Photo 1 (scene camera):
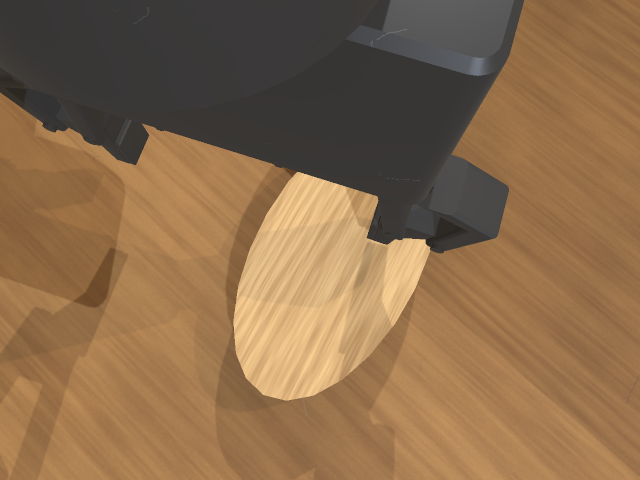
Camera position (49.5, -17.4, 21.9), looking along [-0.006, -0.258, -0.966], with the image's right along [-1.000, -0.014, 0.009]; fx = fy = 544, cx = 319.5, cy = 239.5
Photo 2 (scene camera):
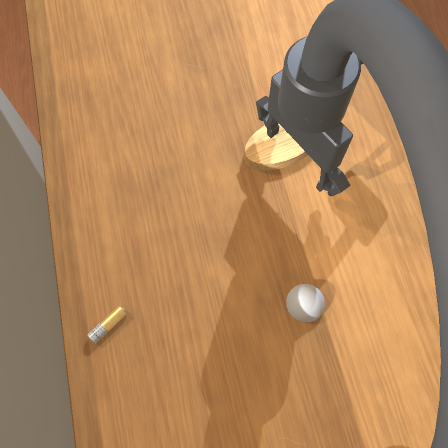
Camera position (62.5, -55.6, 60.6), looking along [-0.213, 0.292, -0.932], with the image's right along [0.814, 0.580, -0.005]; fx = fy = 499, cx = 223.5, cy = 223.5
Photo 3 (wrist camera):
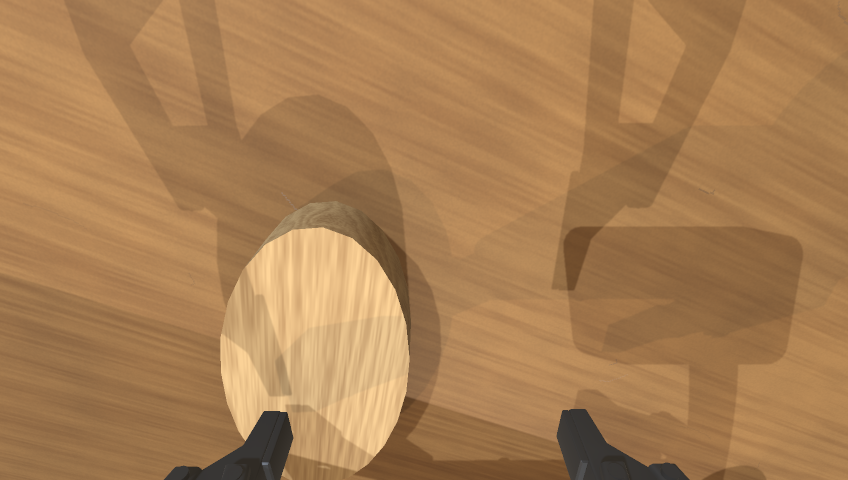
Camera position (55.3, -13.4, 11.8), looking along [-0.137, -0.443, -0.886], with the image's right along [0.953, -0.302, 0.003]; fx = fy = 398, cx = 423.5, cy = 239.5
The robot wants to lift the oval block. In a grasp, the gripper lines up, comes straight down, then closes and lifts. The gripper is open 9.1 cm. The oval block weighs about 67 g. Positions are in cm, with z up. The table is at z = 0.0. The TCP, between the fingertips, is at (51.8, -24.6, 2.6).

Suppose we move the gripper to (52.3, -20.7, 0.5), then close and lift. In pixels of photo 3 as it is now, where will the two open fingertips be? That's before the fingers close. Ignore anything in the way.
(271, 292) and (536, 291)

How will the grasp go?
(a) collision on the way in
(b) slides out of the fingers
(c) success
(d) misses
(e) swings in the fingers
a
